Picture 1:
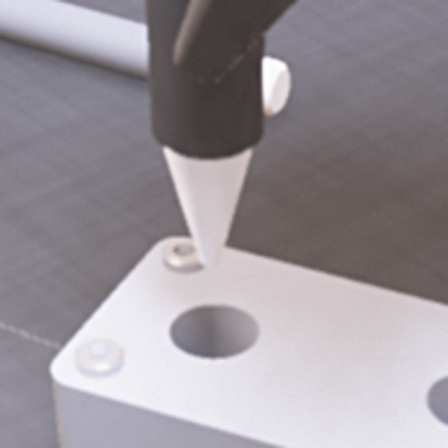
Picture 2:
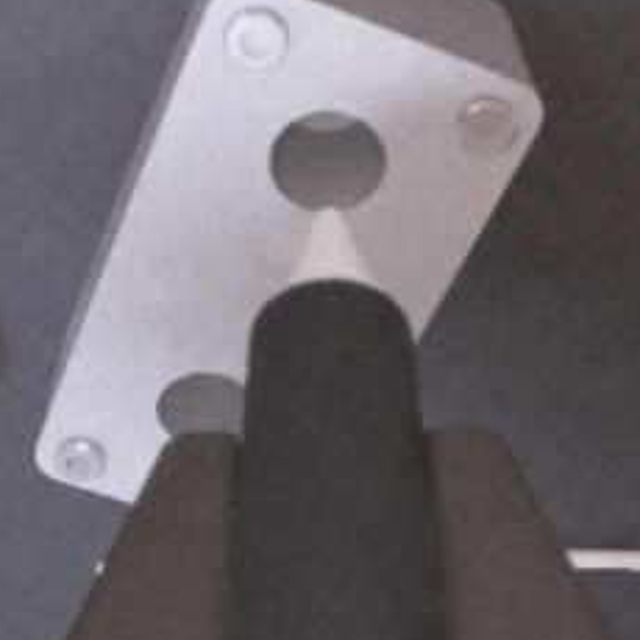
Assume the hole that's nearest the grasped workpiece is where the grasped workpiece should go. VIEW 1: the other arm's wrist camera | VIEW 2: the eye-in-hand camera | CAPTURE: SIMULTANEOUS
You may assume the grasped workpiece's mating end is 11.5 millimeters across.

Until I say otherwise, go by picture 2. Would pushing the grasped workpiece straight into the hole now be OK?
Yes. It's lined up and straight, so slide it straight in.
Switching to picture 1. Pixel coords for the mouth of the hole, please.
(214, 331)
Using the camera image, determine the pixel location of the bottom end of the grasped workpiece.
(210, 261)
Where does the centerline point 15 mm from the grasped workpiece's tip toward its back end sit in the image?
(208, 164)
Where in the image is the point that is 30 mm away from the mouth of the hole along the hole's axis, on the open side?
(211, 140)
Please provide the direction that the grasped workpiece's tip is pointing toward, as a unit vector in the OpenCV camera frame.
[-0.10, 0.78, 0.62]
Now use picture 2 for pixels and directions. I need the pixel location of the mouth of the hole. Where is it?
(327, 163)
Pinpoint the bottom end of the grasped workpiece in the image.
(329, 218)
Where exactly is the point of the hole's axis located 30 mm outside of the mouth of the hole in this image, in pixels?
(332, 336)
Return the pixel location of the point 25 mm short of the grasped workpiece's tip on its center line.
(331, 382)
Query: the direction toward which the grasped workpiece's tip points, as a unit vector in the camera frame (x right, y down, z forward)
[-0.01, -0.53, 0.85]
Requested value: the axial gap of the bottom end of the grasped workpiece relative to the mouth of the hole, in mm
11.6
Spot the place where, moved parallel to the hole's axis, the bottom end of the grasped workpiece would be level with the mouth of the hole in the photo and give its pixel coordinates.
(327, 159)
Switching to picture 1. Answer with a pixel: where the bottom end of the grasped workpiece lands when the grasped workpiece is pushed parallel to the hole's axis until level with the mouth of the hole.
(211, 331)
